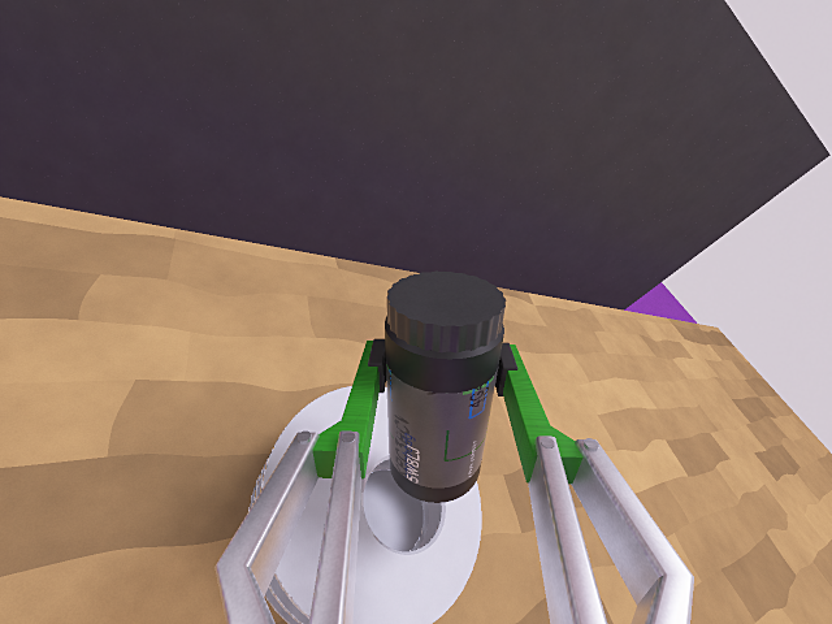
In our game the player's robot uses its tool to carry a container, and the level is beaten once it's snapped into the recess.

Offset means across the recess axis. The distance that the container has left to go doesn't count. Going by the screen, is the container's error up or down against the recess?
The error is up on the screen.

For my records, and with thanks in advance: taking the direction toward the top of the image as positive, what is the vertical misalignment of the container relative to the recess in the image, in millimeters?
+7.0 mm

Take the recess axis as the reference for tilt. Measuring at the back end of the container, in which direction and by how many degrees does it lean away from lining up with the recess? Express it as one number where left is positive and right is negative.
+25°

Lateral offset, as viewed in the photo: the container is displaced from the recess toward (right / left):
Left

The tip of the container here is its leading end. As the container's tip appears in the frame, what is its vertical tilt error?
Tip tilted down

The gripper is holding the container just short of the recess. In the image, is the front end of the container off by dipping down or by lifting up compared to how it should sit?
down
